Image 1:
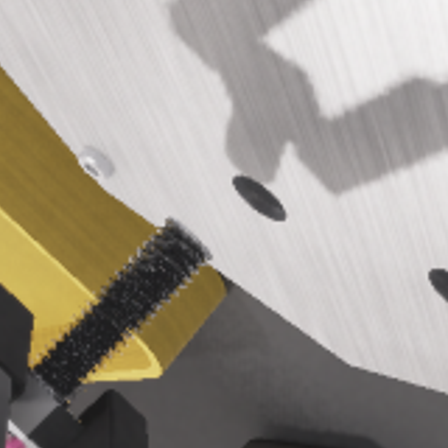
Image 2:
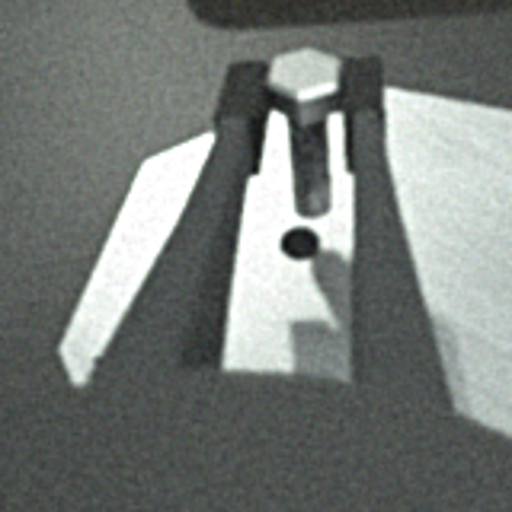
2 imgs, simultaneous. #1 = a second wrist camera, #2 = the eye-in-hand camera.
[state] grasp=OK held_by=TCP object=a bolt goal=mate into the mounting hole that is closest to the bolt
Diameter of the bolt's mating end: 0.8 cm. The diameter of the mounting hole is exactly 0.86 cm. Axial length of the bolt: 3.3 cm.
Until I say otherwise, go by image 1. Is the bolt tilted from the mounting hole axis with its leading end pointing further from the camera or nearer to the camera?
nearer
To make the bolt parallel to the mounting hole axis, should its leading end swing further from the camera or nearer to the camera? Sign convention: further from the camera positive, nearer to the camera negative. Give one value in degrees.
+12
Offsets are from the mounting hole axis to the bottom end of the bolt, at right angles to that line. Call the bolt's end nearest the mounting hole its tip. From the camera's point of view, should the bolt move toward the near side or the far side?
Toward the near side.
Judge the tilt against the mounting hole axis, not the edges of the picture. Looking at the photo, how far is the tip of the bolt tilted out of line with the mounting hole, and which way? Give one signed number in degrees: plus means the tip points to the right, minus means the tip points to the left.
4°
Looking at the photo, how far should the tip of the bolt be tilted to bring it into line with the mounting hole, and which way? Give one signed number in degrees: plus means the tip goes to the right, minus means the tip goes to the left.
-4°
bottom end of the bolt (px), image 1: [191, 236]
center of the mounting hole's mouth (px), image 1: [259, 198]
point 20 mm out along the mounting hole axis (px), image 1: [163, 316]
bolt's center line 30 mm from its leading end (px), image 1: [24, 409]
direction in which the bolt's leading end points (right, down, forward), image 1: [0.69, -0.71, 0.11]
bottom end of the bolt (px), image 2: [312, 207]
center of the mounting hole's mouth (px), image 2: [299, 242]
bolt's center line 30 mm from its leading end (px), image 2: [305, 82]
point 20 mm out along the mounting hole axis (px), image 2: [291, 185]
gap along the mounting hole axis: 9.3 mm
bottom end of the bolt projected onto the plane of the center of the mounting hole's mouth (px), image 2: [315, 233]
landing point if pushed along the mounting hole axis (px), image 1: [235, 183]
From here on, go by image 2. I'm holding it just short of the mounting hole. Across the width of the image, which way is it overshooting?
To the right.
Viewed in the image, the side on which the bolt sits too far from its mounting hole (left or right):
Right
